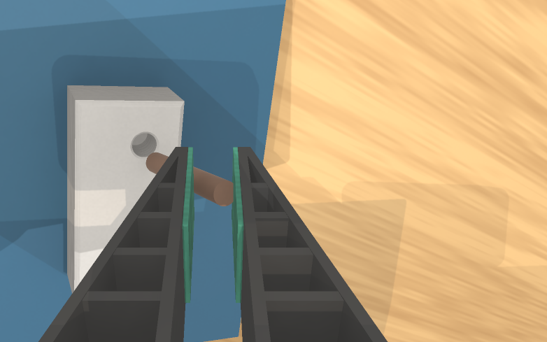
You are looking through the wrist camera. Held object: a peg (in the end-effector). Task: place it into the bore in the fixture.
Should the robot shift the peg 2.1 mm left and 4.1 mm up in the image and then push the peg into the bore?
No. Swing the peg's tail end 7 deg left and 10 deg down in the image, pivoting on its tip. Then make that move, and slide it straight in.
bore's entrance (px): (144, 145)
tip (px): (155, 162)
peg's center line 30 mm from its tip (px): (210, 187)
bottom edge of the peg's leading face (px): (156, 172)
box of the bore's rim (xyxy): [132, 133, 157, 157]
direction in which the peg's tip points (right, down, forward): [-0.46, -0.22, 0.86]
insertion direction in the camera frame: [-0.34, -0.40, 0.85]
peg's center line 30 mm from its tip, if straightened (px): (193, 213)
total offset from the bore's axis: 4.6 mm
